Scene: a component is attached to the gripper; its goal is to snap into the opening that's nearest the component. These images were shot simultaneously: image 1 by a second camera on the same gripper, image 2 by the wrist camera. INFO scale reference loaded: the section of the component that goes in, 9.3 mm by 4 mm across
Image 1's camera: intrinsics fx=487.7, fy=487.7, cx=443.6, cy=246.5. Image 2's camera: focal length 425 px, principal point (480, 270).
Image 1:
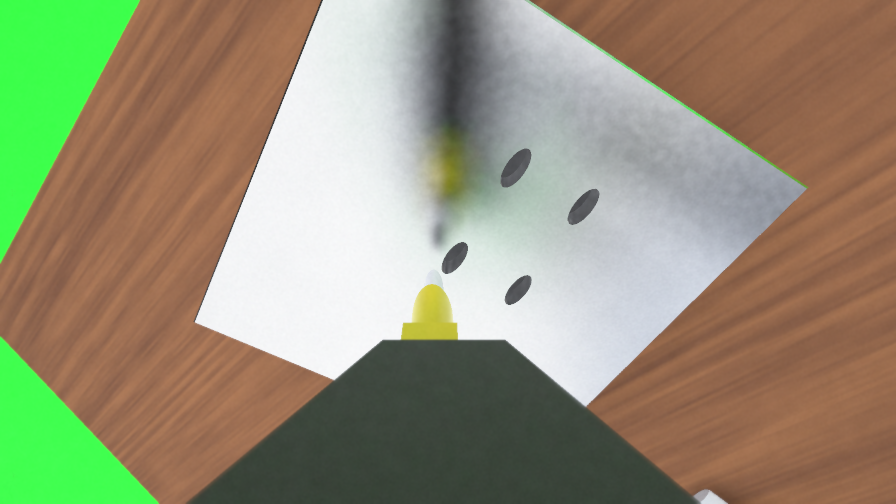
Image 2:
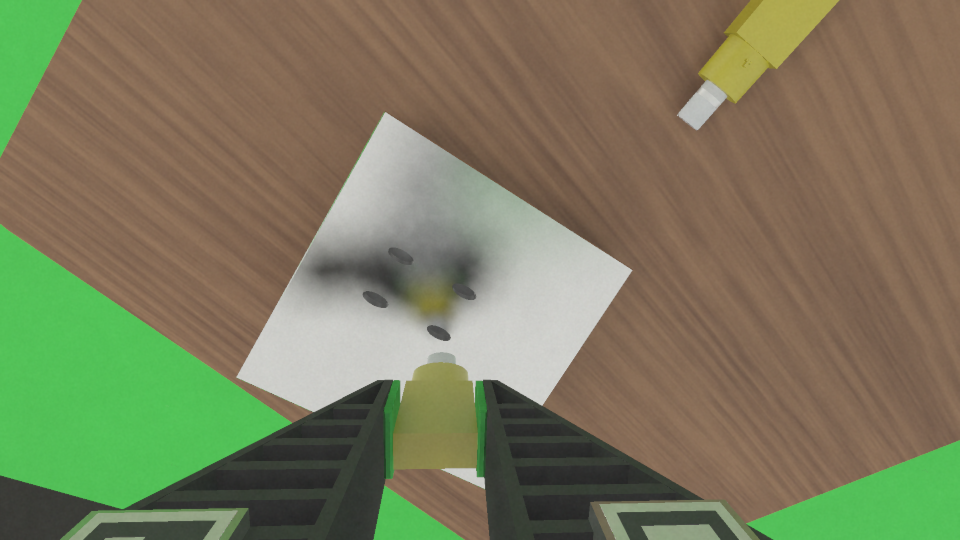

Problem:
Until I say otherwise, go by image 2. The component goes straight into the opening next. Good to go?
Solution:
Not yet. Swing the component's back end 4° right, pivoting on its tip. Roll it 30° clockwise, as seen from its back end. Shift the component 4.4 mm towards the camera. Then guide it straight in.
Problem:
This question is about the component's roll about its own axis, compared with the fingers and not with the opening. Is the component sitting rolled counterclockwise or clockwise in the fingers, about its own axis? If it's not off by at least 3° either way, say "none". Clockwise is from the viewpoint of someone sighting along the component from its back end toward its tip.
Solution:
none
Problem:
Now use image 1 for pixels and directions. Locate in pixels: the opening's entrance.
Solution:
(454, 258)
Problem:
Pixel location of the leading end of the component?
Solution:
(433, 287)
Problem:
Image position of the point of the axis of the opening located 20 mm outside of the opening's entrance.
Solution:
(454, 310)
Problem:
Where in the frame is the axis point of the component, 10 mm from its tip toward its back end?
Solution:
(432, 314)
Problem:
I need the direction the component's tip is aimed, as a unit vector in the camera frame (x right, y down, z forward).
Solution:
[0.00, -0.43, 0.90]
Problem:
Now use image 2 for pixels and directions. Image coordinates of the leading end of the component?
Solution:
(441, 357)
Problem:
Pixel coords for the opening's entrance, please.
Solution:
(438, 333)
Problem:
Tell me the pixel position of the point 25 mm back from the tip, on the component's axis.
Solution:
(439, 393)
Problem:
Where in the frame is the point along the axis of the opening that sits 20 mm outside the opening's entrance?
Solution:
(441, 356)
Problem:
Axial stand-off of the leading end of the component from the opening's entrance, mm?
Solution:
11.3 mm
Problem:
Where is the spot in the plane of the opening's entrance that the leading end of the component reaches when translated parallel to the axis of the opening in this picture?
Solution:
(440, 344)
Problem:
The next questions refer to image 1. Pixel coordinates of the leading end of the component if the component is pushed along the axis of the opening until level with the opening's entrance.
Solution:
(435, 260)
